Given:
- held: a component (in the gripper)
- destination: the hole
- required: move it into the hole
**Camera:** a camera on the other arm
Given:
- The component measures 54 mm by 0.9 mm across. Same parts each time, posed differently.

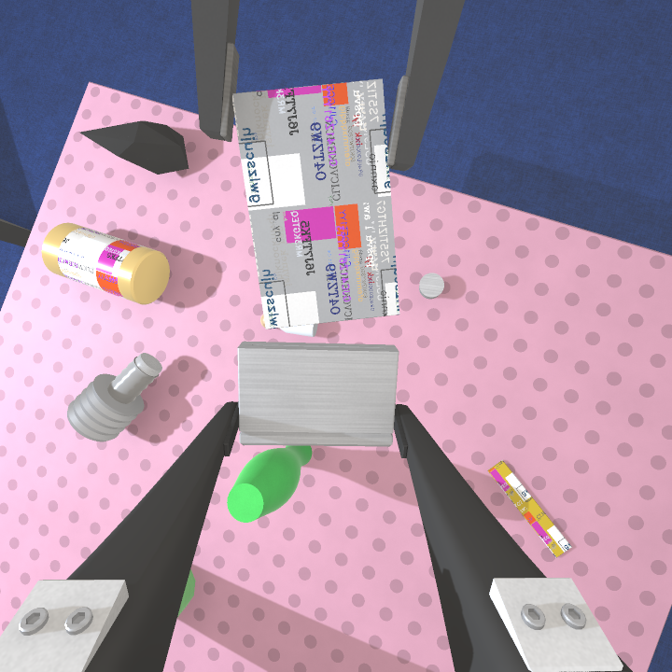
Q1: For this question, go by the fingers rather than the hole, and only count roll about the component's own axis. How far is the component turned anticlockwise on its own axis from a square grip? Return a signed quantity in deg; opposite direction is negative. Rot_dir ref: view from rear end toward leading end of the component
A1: 0

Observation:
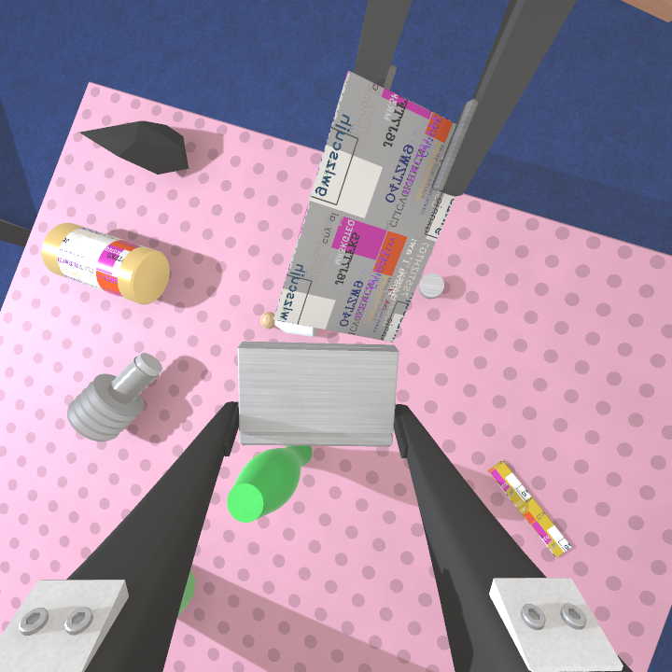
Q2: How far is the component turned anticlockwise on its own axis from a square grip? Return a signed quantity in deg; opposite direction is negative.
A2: 18

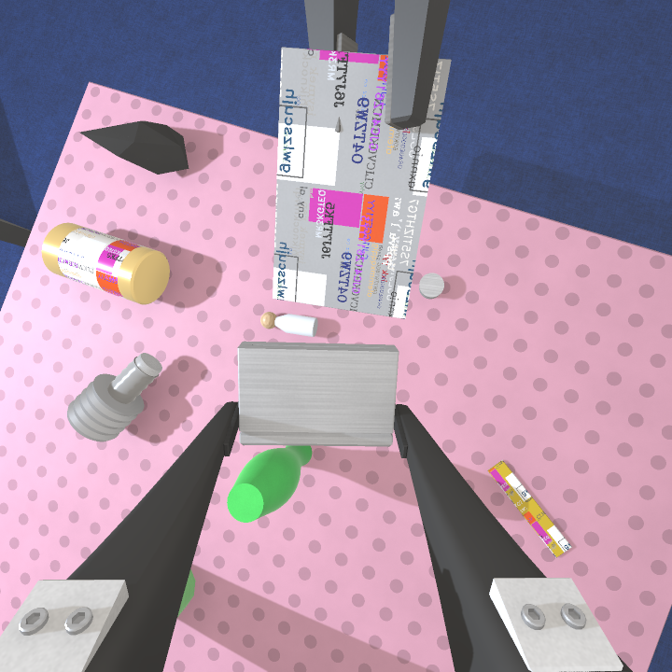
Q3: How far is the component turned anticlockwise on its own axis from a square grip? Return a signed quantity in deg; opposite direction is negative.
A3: 28

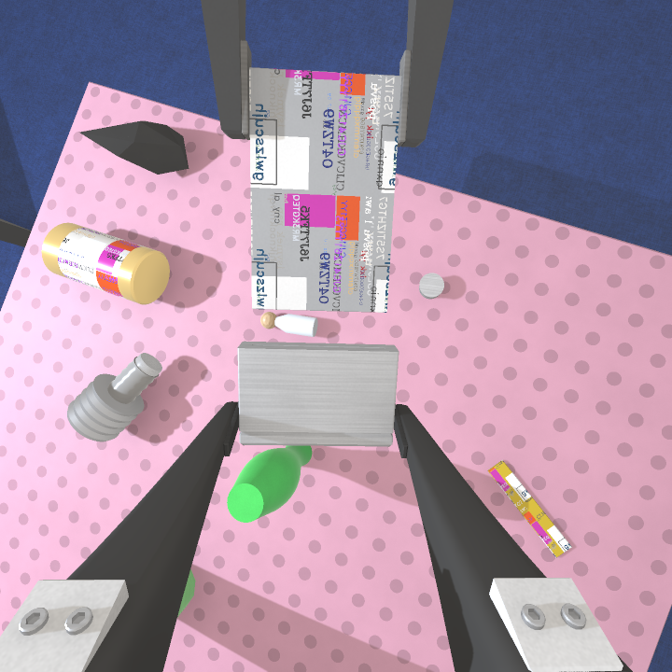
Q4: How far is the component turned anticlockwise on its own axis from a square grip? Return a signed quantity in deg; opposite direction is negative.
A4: 0

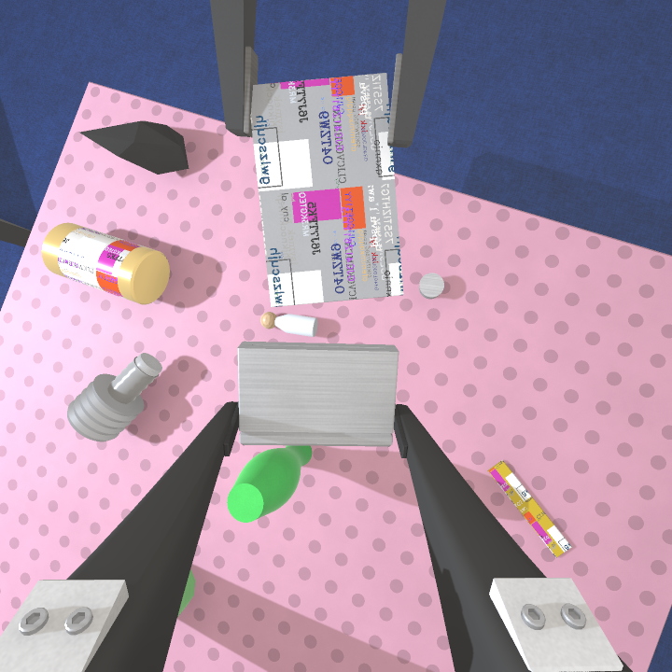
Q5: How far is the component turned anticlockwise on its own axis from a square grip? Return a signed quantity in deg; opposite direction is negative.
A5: 6

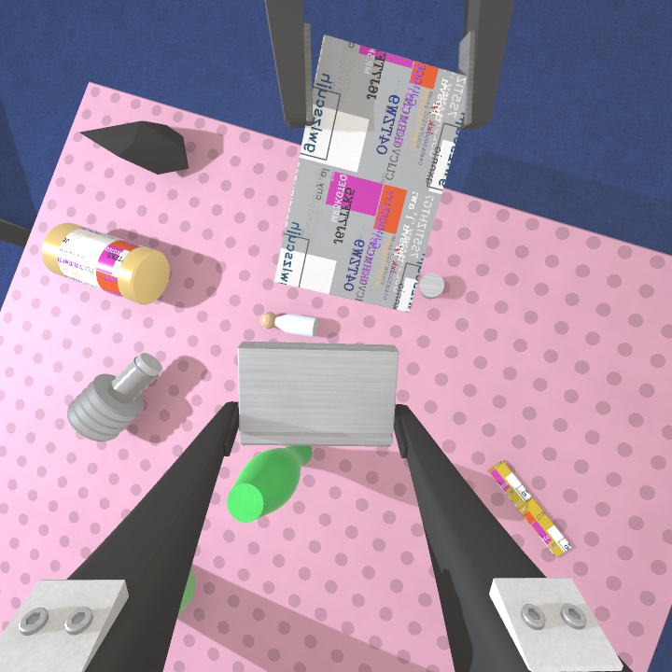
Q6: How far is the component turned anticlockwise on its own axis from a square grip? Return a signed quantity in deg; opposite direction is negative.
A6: -5

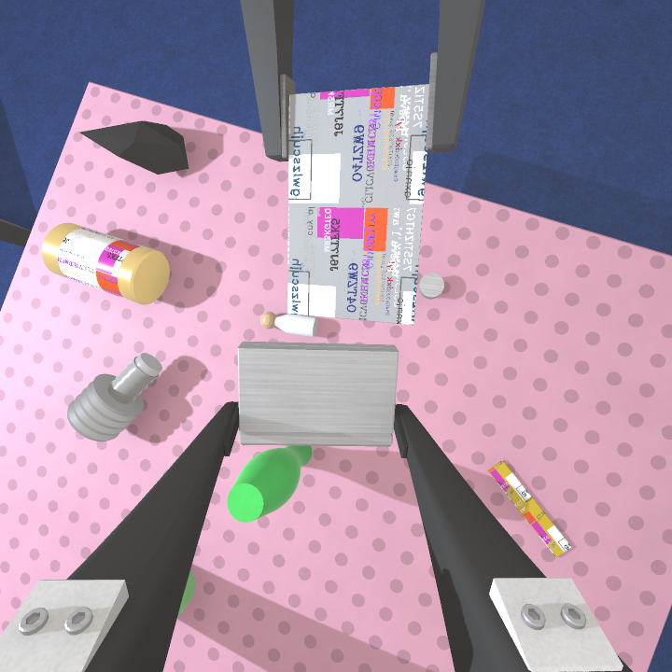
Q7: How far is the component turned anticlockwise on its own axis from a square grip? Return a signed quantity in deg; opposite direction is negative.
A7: 4

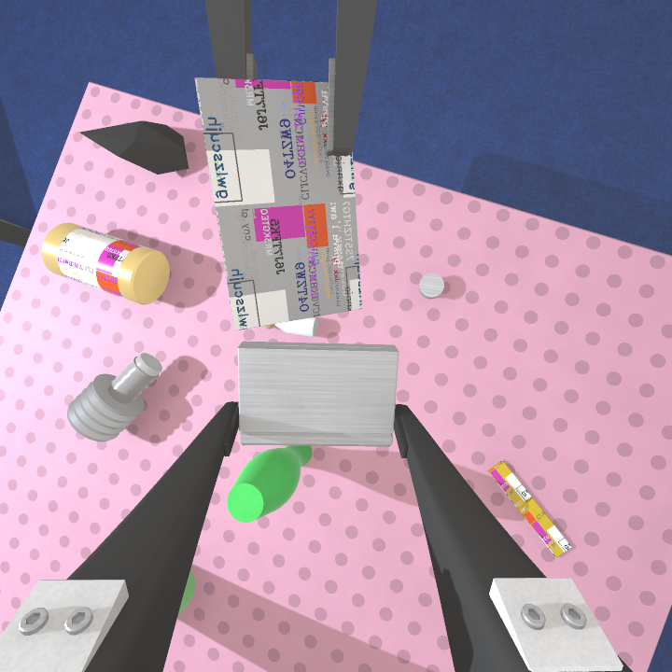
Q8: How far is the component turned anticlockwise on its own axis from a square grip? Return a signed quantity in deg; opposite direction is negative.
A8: 20
